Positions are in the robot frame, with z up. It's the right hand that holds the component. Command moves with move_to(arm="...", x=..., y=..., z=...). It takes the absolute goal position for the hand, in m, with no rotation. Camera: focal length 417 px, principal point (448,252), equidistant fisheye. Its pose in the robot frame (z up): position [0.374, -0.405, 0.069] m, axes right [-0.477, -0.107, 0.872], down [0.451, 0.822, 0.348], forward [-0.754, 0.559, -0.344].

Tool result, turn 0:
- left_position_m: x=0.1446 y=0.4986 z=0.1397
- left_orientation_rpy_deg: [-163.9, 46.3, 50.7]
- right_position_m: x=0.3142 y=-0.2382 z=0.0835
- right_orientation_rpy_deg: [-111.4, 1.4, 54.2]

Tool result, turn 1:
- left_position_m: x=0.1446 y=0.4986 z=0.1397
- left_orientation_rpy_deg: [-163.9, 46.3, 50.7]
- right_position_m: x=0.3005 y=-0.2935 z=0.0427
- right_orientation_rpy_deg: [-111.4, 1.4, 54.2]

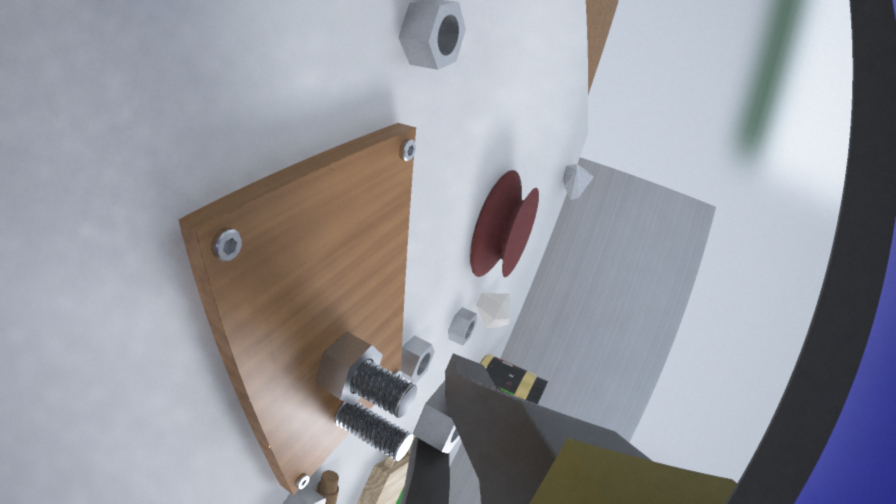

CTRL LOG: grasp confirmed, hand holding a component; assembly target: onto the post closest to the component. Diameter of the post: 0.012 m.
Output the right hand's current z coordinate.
0.0427
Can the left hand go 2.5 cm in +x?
move_to(arm="left", x=0.1696, y=0.4986, z=0.1397)
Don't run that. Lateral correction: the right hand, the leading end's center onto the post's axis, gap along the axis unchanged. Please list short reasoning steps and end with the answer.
Now at x=0.3005 y=-0.2935 z=0.0427
Move by x=0.0040 y=-0.0034 z=0.0000
x: 0.3005 + 0.0040 = 0.3045
y: -0.2935 - 0.0034 = -0.2969
z: 0.0427 + 0.0000 = 0.0427
So: move_to(arm="right", x=0.3045, y=-0.2969, z=0.0427)
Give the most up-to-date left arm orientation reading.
[-163.9, 46.3, 50.7]
